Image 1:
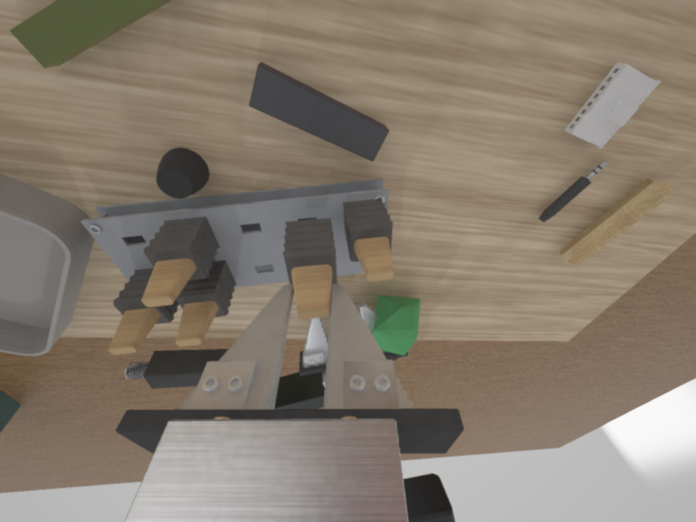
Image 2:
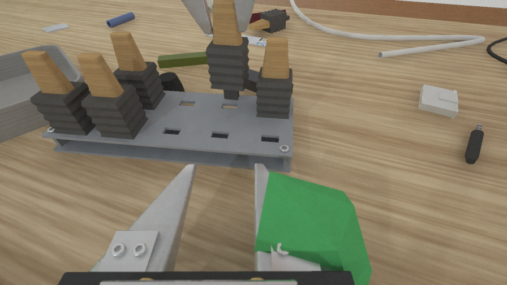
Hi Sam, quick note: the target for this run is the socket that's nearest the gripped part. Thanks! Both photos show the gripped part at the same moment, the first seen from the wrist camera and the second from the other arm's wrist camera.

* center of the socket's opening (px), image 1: (307, 222)
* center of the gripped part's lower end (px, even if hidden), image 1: (309, 223)
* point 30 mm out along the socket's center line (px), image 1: (307, 252)
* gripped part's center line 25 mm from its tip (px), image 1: (310, 248)
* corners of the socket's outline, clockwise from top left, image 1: (296, 219), (316, 217), (317, 226), (298, 228)
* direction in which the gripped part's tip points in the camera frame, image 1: [-0.12, -0.65, 0.75]
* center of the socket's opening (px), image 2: (229, 106)
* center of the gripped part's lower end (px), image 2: (231, 97)
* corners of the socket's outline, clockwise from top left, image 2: (223, 103), (237, 104), (236, 109), (221, 108)
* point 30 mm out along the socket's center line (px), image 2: (226, 72)
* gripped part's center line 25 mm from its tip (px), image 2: (229, 68)
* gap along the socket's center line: 6 mm
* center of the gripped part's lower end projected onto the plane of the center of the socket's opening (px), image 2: (232, 104)
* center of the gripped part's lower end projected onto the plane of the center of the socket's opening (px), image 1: (309, 218)

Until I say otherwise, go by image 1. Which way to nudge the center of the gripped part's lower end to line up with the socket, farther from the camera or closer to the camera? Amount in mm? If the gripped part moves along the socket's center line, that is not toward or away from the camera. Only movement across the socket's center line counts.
3 mm farther

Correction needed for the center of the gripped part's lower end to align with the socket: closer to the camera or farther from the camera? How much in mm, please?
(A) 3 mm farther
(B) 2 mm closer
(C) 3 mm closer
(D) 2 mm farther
A

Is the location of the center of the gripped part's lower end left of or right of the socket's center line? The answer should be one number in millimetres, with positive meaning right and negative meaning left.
1

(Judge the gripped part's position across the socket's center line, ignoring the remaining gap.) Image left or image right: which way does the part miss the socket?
Image right

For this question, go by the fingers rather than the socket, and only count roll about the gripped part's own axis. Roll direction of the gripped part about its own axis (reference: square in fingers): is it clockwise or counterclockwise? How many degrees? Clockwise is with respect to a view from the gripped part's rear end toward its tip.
0.0°

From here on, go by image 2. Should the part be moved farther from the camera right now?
No

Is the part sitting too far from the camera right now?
Yes
